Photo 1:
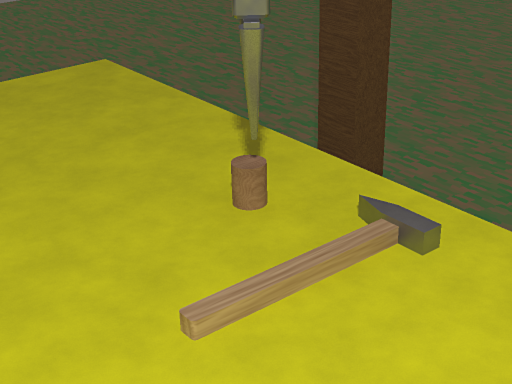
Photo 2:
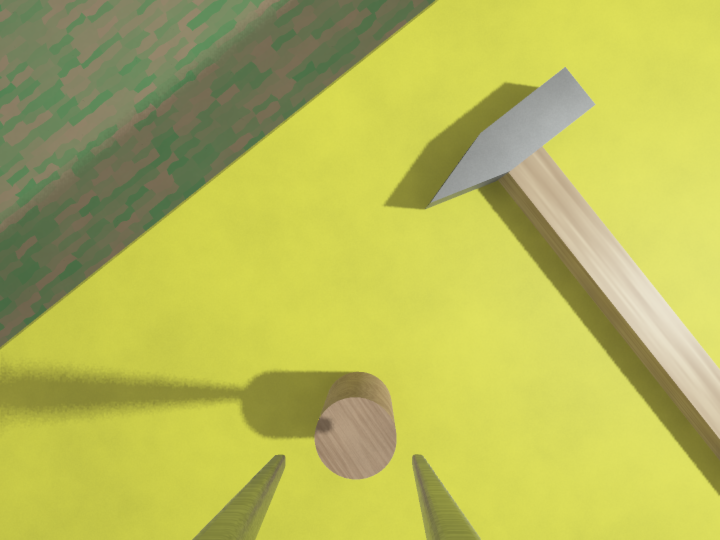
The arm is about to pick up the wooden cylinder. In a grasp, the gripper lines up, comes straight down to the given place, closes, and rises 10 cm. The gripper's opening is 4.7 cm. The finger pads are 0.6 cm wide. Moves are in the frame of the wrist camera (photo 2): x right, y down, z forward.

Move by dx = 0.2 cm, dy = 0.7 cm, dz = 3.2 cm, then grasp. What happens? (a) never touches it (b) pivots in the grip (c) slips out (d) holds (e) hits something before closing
a

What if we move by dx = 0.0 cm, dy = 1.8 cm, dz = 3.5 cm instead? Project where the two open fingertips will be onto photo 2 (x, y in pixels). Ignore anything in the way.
(299, 464) and (401, 464)

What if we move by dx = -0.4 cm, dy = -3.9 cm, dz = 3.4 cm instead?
(290, 341) and (393, 339)

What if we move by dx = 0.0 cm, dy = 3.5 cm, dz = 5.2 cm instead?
(305, 483) and (399, 483)

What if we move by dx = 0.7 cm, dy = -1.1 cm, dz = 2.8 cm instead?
(313, 407) and (420, 406)
